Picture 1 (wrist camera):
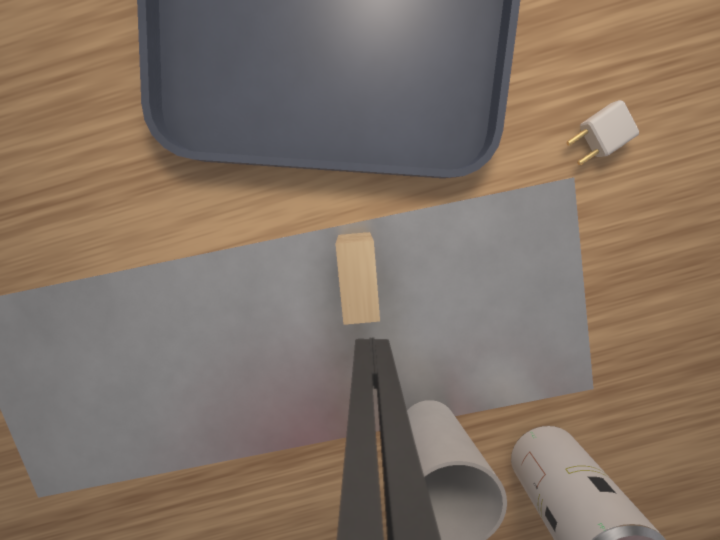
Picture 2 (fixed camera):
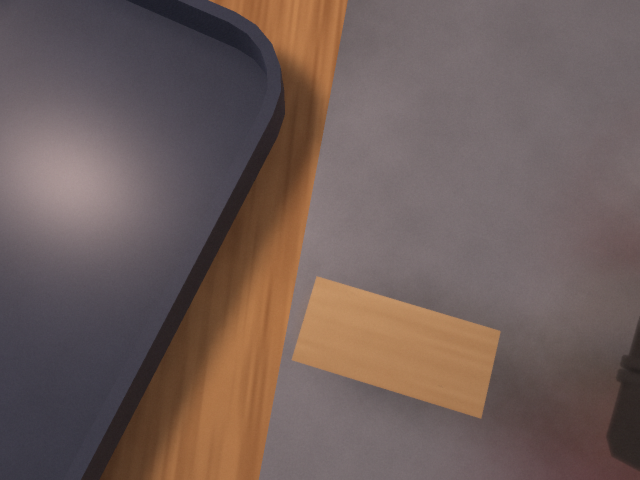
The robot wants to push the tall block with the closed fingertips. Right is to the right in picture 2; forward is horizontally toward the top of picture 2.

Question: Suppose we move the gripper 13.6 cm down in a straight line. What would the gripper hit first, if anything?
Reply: The tall block
